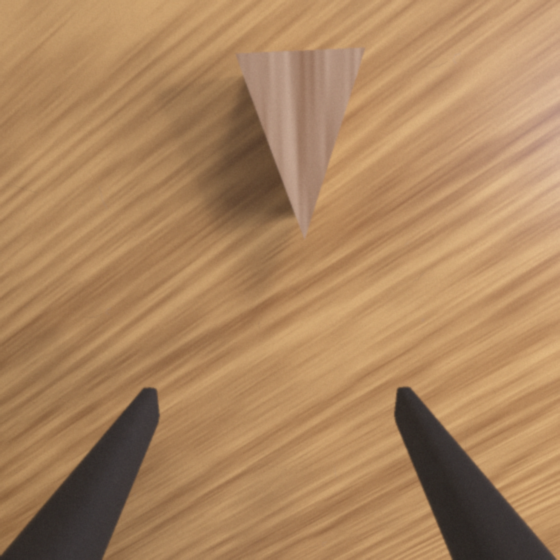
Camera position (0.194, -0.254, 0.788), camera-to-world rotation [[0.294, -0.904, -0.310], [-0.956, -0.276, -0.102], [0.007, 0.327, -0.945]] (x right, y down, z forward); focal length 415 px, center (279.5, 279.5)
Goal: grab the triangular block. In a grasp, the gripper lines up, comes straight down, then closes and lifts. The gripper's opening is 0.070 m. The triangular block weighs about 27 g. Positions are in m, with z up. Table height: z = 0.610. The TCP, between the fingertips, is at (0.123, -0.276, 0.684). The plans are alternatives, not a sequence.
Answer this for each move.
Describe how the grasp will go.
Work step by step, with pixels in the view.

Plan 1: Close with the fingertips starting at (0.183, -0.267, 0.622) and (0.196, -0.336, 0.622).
Open fingertips: (300, 175) and (475, 194)
Their height above the table: 0.012 m
Way in: a finger hits the triangular block at (295, 199).
Answer: A finger hits the triangular block on the way in.

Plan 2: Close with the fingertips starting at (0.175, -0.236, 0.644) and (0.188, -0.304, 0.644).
Open fingertips: (207, 176) and (410, 198)
Their height above the table: 0.034 m
Way in: clear.
The fingers overlap it by 0.009 m from their tips.
Width at the pads: 0.014 m
Once gripped, the pads press on it about 20° from head-on.
Weight: about 27 g
Center of mass: (298, 121), 0.020 m horizontally from the middle of where it's gripped
The pads can hold that.
Answer: It's held firmly, and lifts cleanly.

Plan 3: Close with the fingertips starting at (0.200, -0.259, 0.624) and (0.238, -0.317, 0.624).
Open fingertips: (292, 125) and (482, 67)
Their height above the table: 0.014 m
Way in: a finger hits the triangular block at (292, 142).
Answer: A finger hits the triangular block on the way in.
